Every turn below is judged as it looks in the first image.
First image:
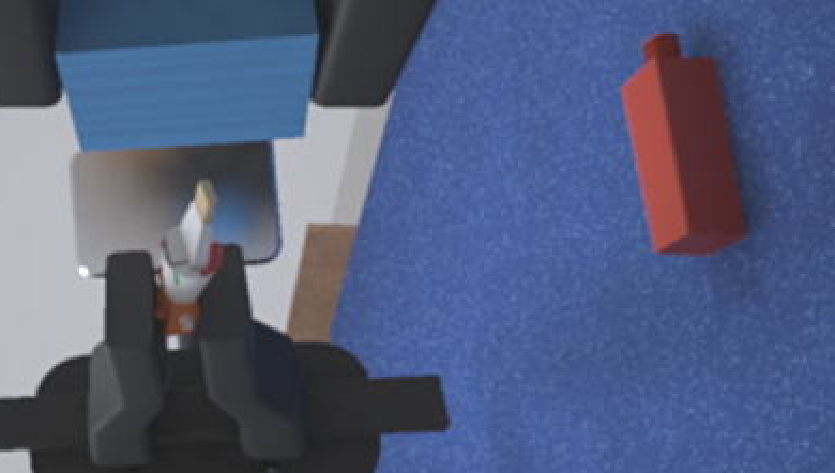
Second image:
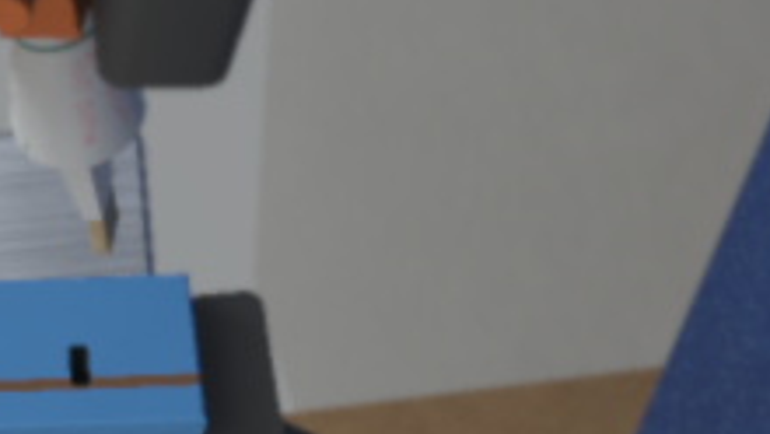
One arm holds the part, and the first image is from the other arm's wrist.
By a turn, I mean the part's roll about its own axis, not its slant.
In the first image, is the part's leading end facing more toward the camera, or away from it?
Toward
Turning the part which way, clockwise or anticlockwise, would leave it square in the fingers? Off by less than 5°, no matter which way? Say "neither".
Clockwise
